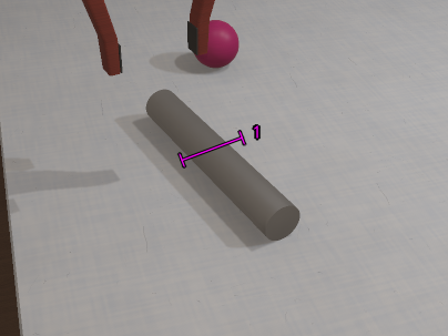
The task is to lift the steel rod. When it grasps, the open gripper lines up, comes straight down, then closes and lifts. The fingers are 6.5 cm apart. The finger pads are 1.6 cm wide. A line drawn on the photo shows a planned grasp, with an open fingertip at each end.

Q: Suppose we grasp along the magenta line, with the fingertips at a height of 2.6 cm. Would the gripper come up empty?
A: Yes.
